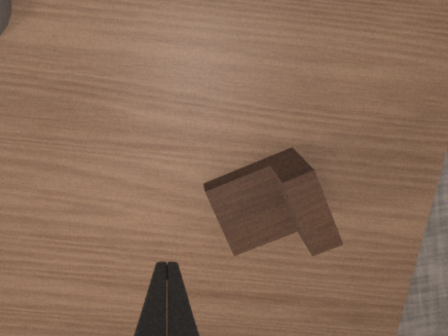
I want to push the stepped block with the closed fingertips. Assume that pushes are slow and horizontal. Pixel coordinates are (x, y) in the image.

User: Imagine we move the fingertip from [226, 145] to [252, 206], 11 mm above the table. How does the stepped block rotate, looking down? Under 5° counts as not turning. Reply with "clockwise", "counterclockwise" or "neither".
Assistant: counterclockwise
